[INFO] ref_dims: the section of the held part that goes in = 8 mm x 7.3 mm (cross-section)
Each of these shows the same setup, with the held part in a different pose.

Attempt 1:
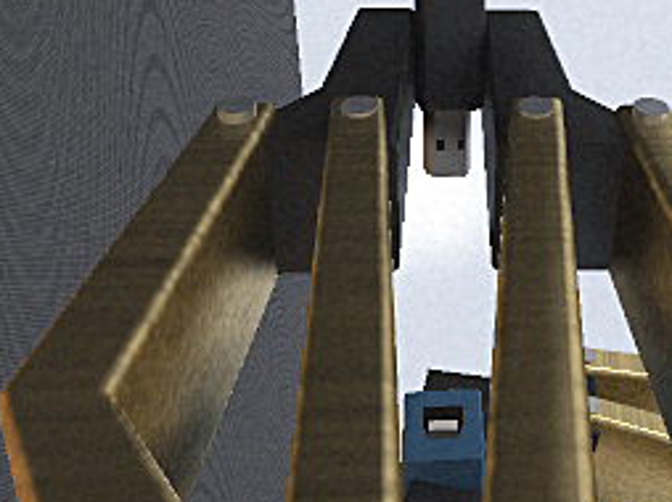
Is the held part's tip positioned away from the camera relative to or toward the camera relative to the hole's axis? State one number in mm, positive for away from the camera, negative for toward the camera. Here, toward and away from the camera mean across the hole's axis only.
-3
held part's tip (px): (447, 171)
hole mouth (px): (443, 422)
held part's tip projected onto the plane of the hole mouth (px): (443, 434)

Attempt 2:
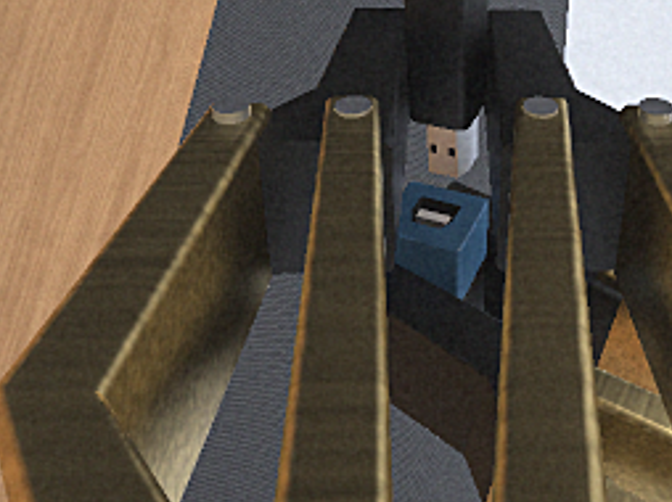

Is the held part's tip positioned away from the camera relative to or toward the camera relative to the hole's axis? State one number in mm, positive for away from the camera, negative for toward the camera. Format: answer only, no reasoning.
1

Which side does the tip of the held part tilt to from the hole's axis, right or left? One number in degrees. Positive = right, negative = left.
1.9
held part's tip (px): (450, 164)
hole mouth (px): (433, 212)
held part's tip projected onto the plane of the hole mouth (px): (449, 210)

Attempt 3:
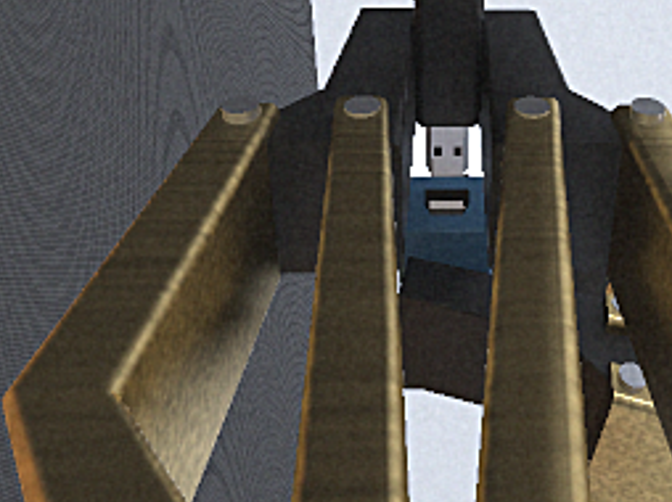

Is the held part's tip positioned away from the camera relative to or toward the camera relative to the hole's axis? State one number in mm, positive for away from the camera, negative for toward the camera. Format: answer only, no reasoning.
0

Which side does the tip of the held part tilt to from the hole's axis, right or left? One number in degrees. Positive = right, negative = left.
0.3
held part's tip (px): (447, 165)
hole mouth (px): (446, 201)
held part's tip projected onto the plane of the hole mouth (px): (447, 201)

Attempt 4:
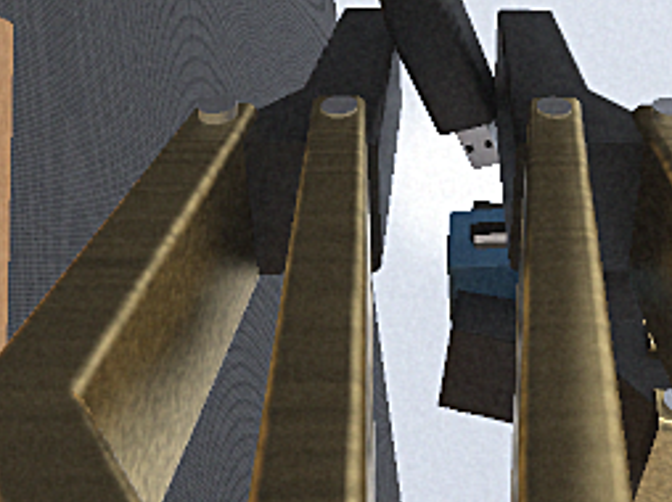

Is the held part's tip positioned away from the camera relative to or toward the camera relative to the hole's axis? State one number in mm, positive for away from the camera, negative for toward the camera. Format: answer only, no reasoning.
0

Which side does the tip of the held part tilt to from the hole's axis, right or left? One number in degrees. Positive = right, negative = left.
16.9
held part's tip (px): (488, 153)
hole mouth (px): (490, 235)
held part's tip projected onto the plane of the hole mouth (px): (490, 234)

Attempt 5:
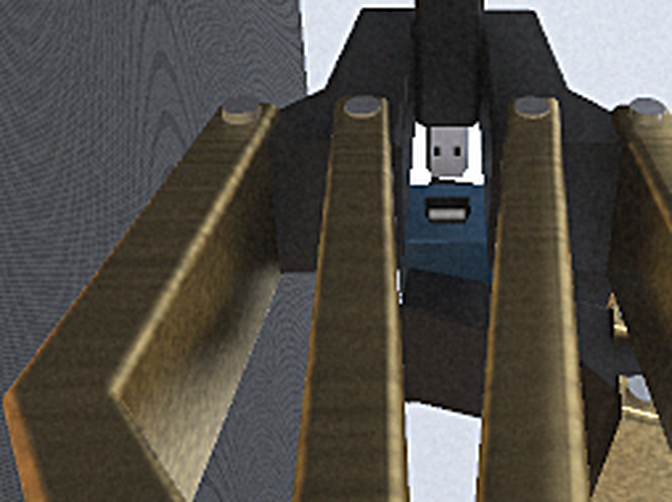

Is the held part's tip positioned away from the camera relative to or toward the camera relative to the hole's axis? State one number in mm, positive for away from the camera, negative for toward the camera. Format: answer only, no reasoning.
3

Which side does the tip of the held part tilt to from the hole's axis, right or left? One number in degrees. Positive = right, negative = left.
0.0
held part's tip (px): (447, 165)
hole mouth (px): (447, 210)
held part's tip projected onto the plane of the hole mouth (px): (446, 200)

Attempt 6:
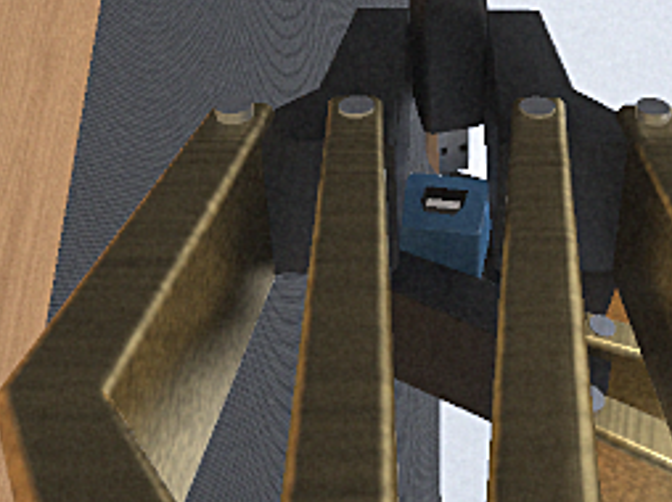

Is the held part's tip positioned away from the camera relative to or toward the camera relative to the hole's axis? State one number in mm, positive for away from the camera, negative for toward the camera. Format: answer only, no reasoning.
1

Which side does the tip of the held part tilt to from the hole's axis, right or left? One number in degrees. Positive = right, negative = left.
1.1
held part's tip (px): (449, 159)
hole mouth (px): (443, 200)
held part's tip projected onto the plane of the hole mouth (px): (448, 198)

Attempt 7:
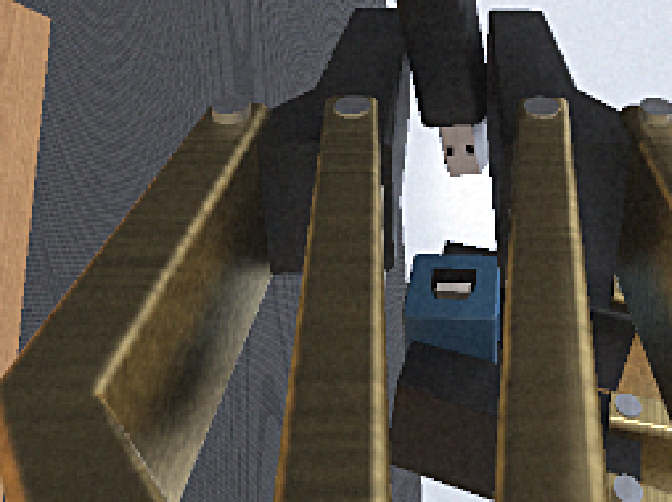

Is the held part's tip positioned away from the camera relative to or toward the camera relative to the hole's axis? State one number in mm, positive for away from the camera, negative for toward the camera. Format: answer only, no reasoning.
6

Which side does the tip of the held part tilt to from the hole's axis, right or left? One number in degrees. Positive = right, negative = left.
8.2
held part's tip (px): (467, 165)
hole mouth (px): (453, 283)
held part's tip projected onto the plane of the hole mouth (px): (469, 260)

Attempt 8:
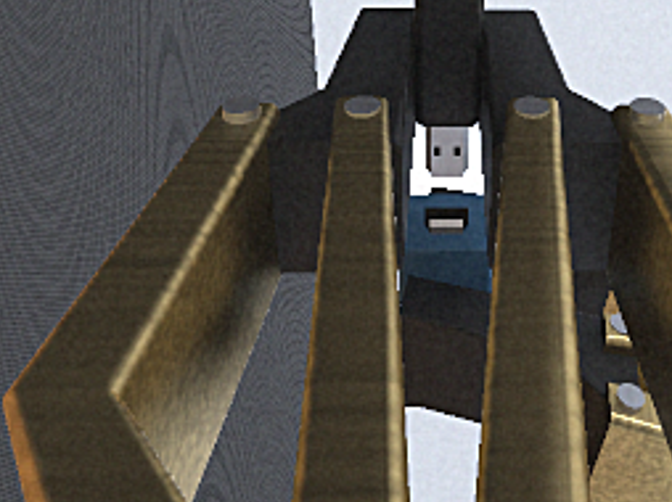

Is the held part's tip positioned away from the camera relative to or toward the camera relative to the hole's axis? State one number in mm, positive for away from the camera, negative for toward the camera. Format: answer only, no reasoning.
0

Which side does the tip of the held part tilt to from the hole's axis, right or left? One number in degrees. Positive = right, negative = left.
0.0
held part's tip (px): (447, 165)
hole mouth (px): (446, 220)
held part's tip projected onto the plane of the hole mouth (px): (446, 220)
